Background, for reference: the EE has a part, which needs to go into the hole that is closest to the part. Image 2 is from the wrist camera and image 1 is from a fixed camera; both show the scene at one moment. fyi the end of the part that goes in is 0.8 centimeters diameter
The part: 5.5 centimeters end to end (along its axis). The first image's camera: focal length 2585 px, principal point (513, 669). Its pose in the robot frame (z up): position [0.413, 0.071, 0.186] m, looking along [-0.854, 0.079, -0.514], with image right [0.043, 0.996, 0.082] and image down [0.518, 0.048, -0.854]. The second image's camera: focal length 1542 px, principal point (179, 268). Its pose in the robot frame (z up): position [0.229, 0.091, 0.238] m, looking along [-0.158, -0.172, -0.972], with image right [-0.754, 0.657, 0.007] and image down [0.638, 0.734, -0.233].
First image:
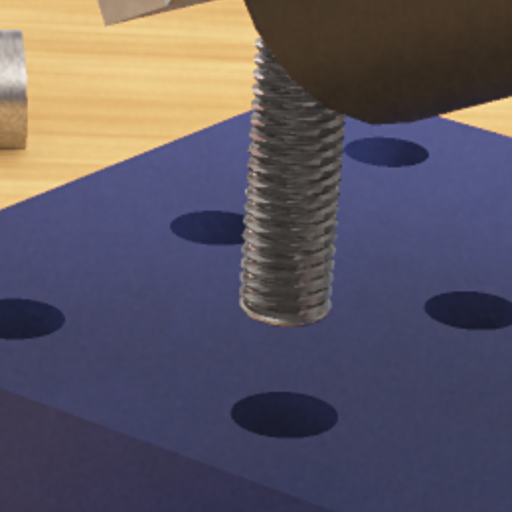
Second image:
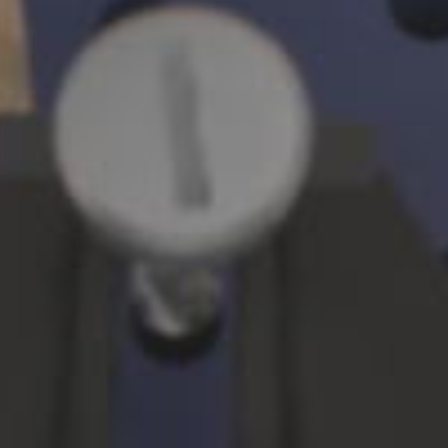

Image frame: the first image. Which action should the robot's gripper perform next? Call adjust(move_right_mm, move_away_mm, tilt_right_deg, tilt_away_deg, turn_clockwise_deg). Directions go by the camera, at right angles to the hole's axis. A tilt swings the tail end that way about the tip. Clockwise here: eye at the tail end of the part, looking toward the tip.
adjust(0.4, -0.4, -2, 1, 0)

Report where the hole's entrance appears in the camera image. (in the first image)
(284, 414)

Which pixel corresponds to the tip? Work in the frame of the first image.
(284, 309)

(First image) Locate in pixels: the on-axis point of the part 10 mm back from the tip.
(292, 199)

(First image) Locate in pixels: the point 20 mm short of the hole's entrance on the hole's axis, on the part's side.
(293, 198)

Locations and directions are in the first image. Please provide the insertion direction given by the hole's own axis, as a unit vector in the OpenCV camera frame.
[-0.08, 0.85, 0.51]

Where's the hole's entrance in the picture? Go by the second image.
(176, 319)

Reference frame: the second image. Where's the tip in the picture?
(177, 293)

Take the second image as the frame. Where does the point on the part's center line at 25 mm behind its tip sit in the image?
(179, 235)

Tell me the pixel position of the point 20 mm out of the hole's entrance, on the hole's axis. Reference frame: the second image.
(177, 273)

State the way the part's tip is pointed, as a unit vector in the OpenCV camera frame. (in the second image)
[-0.01, 0.20, 0.98]

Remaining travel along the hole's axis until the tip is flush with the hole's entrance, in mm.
9.8 mm

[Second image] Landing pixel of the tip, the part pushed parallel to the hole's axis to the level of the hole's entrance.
(176, 315)

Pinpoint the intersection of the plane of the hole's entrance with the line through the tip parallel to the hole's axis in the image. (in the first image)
(280, 412)

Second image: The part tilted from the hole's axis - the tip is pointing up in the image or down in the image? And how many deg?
up, 2°

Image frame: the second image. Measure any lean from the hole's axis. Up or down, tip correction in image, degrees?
Down 2°
